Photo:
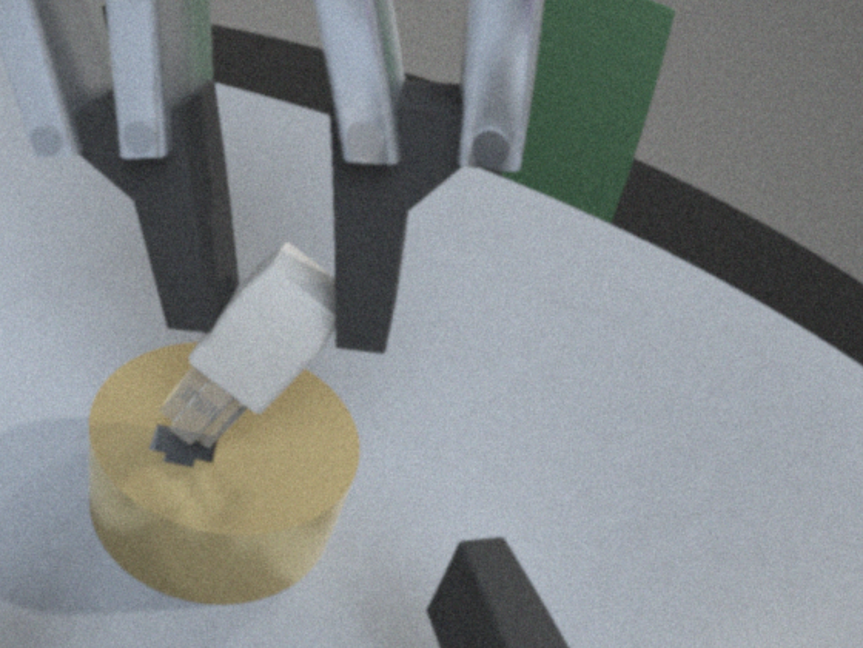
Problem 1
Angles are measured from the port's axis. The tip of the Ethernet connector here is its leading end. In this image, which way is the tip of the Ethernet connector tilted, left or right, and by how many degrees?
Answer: Left, 25 degrees
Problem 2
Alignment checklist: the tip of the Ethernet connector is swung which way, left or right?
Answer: left
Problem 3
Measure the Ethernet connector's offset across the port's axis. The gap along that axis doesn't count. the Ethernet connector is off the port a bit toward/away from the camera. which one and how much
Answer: away, 1 mm
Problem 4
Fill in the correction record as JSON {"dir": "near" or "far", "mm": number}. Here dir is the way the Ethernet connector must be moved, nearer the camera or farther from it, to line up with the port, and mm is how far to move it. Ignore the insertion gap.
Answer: {"dir": "near", "mm": 1}
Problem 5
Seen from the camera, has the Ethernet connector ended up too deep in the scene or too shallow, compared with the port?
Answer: Too deep
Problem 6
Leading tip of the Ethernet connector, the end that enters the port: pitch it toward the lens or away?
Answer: Toward the lens
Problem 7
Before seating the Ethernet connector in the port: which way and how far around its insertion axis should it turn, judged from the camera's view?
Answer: counterclockwise 10°
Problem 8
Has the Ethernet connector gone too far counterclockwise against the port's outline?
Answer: No
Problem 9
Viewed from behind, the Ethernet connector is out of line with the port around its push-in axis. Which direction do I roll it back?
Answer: Counterclockwise
